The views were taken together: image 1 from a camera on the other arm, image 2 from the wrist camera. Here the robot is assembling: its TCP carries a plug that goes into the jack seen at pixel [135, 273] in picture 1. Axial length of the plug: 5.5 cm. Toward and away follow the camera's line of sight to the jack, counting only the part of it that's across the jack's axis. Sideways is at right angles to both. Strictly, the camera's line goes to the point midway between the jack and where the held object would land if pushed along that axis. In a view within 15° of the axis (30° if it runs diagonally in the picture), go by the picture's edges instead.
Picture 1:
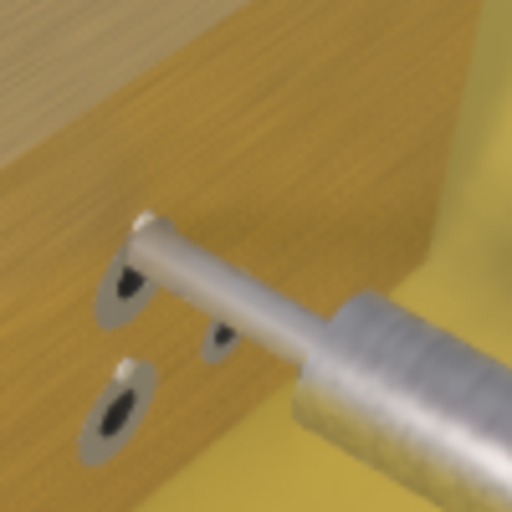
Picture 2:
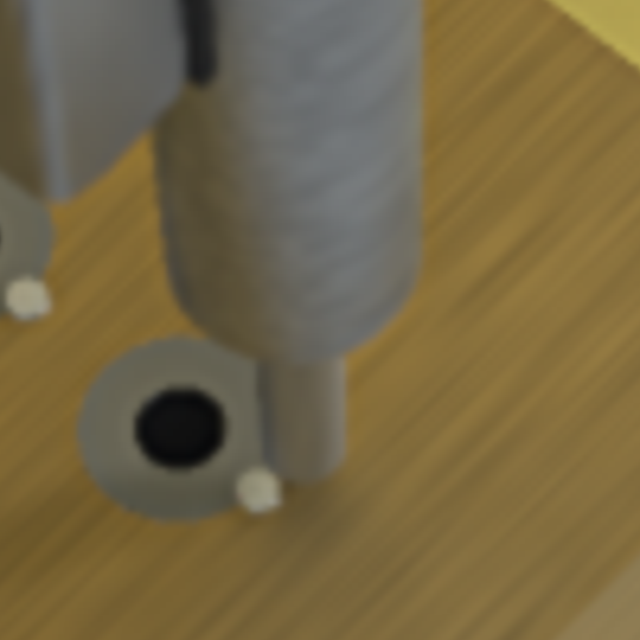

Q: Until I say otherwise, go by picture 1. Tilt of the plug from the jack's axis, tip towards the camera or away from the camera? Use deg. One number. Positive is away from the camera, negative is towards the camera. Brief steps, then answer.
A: Tip at (137, 241)
30 mm back along its center line: (477, 439)
If it were straight, that would be at (476, 439)
The difference has a component of 1.5 px away from the camera
At about 3.96 px/mm, that's 1.5 / 3.96 = 0.4 mm
Its tail end leans asin(0.4 / 30) = 1° that way, so its tip points towards the camera
=> -1

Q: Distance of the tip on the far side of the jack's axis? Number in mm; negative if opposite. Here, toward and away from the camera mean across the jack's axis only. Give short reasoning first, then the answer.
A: Picture 1: tip at (137, 241), jack at (135, 273)
Picture 2: tip at (304, 451), jack at (180, 428)
Let g be the gap along the axis, d the offset away from picture 1's camera, and s the offset downward in picture 1
s ≈ -2.1 mm
In picture 1 it looks -1.1 mm out along the axis: 0.91 g + 0.42 d = -1.1
In picture 2 it looks 5.7 mm across the axis (right is positive): -1.0 d + 0.07 s = 5.7
Solving: g = 1.5 mm, d = -5.8 mm
=> -5.8
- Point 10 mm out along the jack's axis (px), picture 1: (240, 335)
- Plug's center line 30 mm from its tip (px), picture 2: (283, 89)
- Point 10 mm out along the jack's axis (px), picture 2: (170, 321)
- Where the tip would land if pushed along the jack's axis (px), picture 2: (304, 465)
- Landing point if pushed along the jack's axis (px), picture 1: (122, 231)

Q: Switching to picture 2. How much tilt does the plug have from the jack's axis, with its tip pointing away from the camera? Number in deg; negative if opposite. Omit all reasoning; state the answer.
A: 0
